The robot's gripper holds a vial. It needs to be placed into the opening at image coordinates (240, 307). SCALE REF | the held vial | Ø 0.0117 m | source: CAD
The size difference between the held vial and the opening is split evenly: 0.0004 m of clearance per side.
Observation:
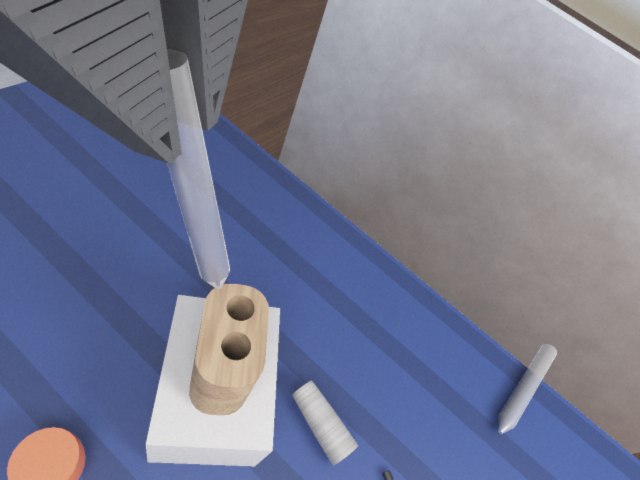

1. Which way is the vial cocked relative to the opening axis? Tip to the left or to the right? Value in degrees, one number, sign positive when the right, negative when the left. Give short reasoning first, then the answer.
Tip at [218, 286]
50 mm back along its center line: [195, 193]
If it were straight, that would be at [236, 209]
The difference has a component of 44.3 px to the left
At about 3.25 px/mm, that's 44.3 / 3.25 = 13.6 mm
Its top leans asin(13.6 / 50) = 16° that way, so its tip points to the right
Answer: 16
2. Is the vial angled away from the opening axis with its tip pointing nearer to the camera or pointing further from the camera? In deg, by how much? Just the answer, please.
Nearer, 4 degrees
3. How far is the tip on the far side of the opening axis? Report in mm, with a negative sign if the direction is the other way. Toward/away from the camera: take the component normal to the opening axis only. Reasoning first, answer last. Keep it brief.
Tip at [218, 286], opening at [240, 307]
Gap along the axis ≈ 16.8 mm
Pushed straight in, it lands at [214, 304]
Its miss has a component of 3.2 px nearer to the camera
Scale that way ≈ 2.07 px/mm
Offset = 3.2 / 2.07 = 1.5 mm
Answer: -1.5
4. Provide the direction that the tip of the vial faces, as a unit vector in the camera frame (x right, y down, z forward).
[-0.03, 0.67, 0.74]
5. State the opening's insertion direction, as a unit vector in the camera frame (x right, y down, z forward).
[-0.30, 0.57, 0.77]
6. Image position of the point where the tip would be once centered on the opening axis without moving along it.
[246, 289]
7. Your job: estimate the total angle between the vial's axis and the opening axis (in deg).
16 degrees
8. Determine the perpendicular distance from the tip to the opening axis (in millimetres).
11.5 mm
